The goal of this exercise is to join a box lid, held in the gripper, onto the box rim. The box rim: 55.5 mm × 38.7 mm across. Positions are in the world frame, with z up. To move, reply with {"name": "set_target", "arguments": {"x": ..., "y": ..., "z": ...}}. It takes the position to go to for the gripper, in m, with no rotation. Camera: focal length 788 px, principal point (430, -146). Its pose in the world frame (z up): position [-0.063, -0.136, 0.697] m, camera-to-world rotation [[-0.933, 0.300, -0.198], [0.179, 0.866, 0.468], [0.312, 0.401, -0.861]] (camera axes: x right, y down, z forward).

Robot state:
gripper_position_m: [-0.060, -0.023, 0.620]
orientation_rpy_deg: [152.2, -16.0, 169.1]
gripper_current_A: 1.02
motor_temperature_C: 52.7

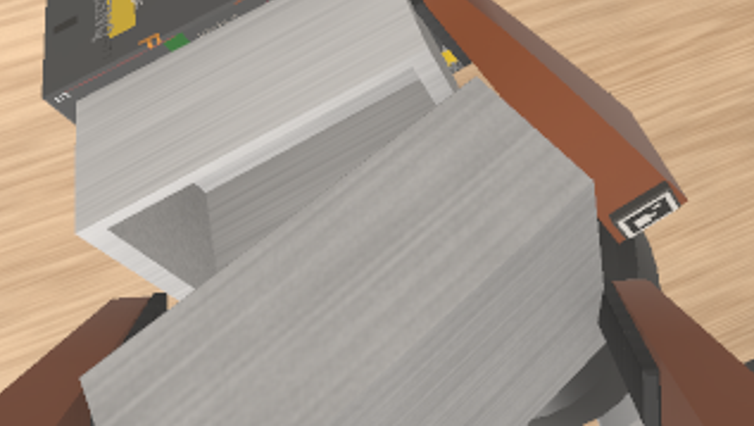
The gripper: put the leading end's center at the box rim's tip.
{"name": "set_target", "arguments": {"x": -0.059, "y": -0.029, "z": 0.607}}
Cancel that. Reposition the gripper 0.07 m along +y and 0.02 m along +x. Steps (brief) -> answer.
Now at [-0.060, -0.023, 0.620]
Move by [0.020, 0.070, 0.000]
x: -0.060 + 0.020 = -0.040
y: -0.023 + 0.070 = 0.047
z: 0.620 + 0.000 = 0.620
Answer: {"name": "set_target", "arguments": {"x": -0.040, "y": 0.047, "z": 0.620}}
